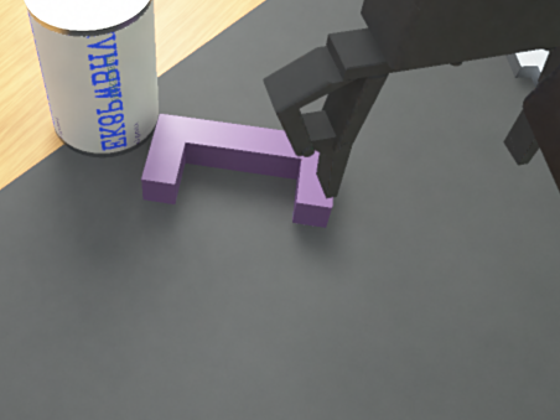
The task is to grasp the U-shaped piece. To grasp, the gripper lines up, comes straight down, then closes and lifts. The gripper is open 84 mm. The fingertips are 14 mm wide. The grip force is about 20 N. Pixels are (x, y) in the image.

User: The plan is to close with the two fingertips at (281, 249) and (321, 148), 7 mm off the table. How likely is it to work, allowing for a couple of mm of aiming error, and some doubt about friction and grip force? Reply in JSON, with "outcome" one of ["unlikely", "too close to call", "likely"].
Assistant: {"outcome": "too close to call"}
